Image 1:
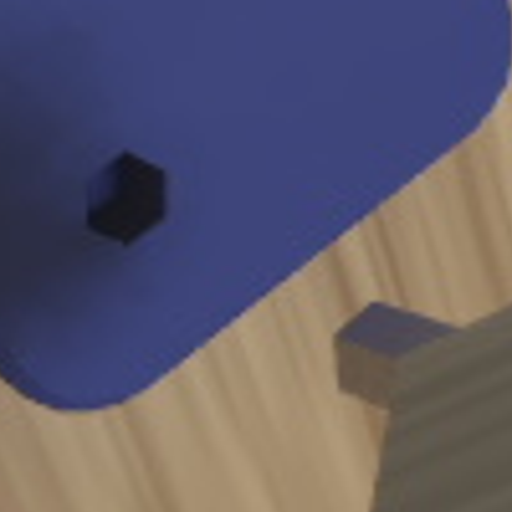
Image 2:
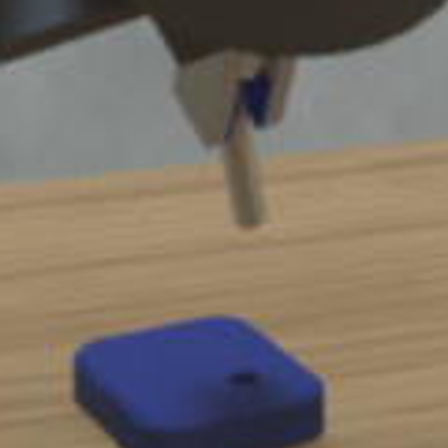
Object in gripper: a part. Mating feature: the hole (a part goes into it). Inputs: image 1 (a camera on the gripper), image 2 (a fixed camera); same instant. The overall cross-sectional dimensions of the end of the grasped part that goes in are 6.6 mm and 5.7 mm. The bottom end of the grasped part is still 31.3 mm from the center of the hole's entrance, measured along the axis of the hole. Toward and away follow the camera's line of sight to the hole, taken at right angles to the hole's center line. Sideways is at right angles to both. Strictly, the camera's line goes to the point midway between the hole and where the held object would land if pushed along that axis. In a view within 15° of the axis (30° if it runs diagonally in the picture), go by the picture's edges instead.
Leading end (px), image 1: (375, 352)
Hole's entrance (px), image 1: (126, 199)
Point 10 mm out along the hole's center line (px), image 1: (191, 234)
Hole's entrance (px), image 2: (243, 378)
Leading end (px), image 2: (251, 224)
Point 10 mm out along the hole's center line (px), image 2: (242, 330)
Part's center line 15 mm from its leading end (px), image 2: (237, 153)
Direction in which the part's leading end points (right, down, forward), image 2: [0.15, 0.96, 0.23]
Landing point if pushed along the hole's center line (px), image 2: (253, 375)
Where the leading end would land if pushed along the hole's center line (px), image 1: (142, 221)
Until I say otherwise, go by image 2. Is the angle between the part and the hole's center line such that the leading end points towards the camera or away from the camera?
Away
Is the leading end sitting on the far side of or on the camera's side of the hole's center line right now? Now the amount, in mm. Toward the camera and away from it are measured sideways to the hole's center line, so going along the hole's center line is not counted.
Far side, 1.0 mm
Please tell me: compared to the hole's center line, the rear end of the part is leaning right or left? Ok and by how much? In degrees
Left, 9.7°
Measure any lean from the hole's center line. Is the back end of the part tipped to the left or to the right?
left
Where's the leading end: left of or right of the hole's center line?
Right
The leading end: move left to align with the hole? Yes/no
Yes
